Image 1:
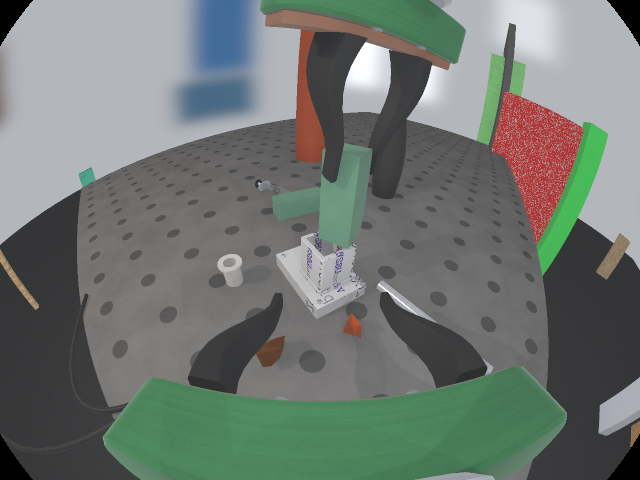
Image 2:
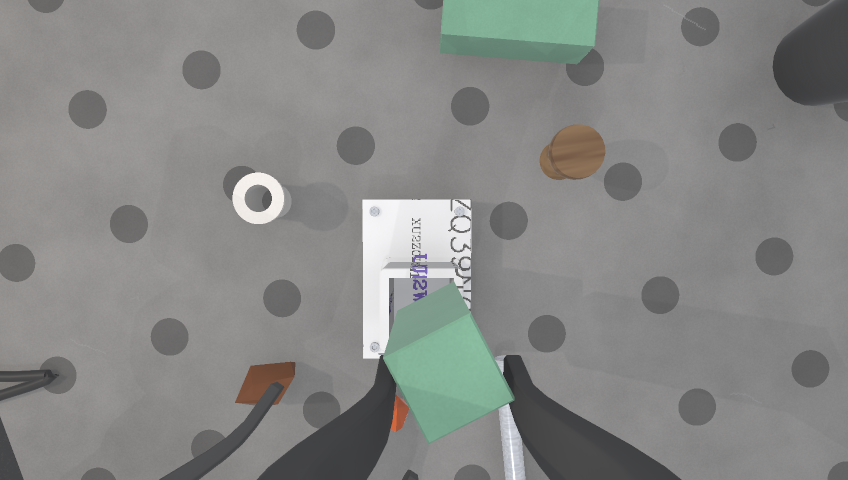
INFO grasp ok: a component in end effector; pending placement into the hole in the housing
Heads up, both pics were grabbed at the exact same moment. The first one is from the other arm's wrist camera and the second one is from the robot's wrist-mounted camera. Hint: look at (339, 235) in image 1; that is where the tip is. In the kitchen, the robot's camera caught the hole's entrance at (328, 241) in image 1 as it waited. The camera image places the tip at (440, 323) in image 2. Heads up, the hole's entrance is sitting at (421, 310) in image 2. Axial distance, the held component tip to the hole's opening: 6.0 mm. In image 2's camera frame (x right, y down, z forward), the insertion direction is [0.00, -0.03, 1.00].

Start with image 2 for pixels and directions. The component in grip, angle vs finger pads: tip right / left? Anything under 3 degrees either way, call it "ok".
ok
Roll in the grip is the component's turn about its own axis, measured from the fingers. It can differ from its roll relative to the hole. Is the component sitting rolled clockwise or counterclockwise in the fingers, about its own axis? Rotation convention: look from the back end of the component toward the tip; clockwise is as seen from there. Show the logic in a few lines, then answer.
Across its tip, its midline runs from (413, 337) to (467, 310)
Square in the fingers, that would run from (410, 323) to (470, 323)
So it's rolled about 27° counterclockwise
=> counterclockwise
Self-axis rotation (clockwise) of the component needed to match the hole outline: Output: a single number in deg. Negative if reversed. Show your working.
Across its tip, its midline runs from (413, 337) to (467, 310)
Matched to the hole, that would run from (410, 323) to (470, 323)
So it's rolled about 27° counterclockwise
=> +27
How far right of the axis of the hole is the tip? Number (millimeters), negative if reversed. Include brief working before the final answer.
Tip at (440, 323), hole at (421, 310)
Gap along the axis ≈ 6.0 mm
Pushed straight in, it lands at (439, 320)
Its miss has a component of 18.5 px right
Scale that way ≈ 2.53 px/mm
Offset = 18.5 / 2.53 = 7.3 mm
=> +7.3
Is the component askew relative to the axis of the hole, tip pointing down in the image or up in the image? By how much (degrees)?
0 degrees
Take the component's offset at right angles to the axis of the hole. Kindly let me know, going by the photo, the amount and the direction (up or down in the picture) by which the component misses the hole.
Down, 4.2 mm
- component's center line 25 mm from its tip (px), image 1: (342, 207)
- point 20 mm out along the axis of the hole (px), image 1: (330, 220)
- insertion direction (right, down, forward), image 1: [-0.04, 0.79, 0.61]
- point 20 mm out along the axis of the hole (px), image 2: (421, 320)
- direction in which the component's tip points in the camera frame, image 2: [0.00, -0.03, 1.00]
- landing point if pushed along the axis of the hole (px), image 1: (339, 241)
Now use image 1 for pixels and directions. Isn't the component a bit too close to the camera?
No
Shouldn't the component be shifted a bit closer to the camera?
Yes
